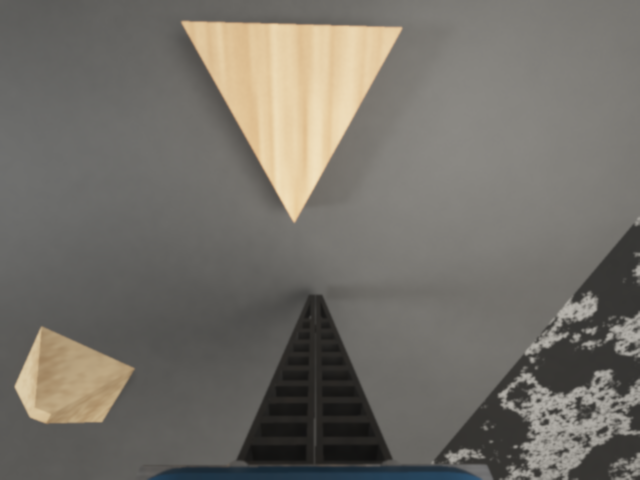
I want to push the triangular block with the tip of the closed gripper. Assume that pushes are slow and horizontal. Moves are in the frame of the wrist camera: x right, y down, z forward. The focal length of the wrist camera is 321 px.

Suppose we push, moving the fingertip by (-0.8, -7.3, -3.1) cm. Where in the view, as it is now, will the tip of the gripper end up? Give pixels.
(294, 122)

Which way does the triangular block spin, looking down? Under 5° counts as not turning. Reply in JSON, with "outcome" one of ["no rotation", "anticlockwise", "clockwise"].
{"outcome": "clockwise"}
